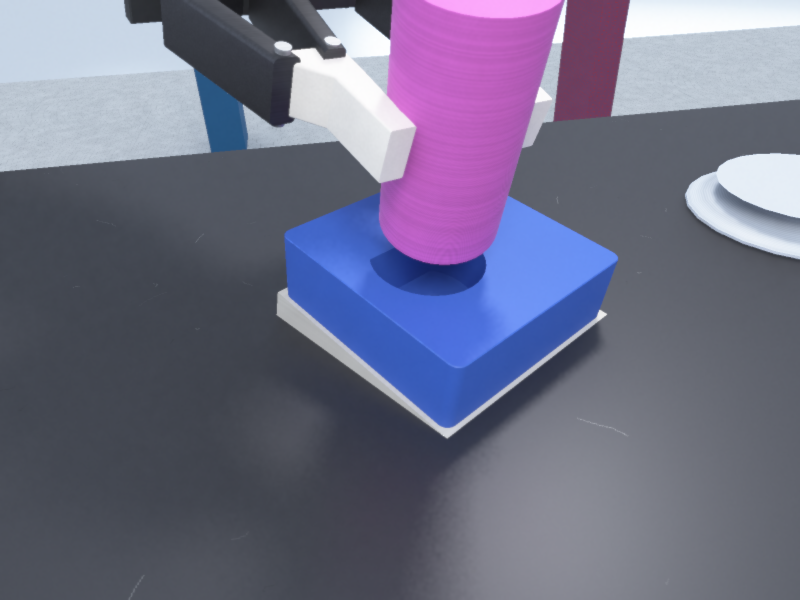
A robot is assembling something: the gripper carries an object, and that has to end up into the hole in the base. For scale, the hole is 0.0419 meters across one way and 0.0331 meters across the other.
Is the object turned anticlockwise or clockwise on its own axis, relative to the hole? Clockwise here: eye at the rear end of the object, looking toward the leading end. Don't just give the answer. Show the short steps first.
Across its leading end, its midline runs from [389, 240] to [484, 197]
Matched to the hole, that would run from [394, 246] to [479, 192]
So it's rolled about 8° clockwise
So: clockwise
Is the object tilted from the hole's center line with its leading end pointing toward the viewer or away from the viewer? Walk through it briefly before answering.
If it were straight, the object would be seen about 58° from end-on
It's seen about 45° from end-on
Its rear end leans 58 - 45 = 13° toward the viewer, so its leading end points away from the viewer
So: away
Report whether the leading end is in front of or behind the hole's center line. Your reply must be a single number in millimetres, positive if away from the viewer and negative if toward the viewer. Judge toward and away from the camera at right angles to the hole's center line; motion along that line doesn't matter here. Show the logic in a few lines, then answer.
Leading end at [438, 218], hole at [427, 258]
Gap along the axis ≈ 16.4 mm
Pushed straight in, it lands at [433, 257]
Its miss has a component of 1.7 px away from the viewer
Scale that way ≈ 1.65 px/mm
Offset = 1.7 / 1.65 = 1.0 mm
So: 1.0
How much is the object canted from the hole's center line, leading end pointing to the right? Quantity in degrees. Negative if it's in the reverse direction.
-2
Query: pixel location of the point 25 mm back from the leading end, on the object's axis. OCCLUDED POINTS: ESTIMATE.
[448, 161]
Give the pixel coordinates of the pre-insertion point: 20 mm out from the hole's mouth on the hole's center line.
[433, 210]
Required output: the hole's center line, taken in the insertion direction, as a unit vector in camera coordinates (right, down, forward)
[-0.07, 0.76, 0.65]
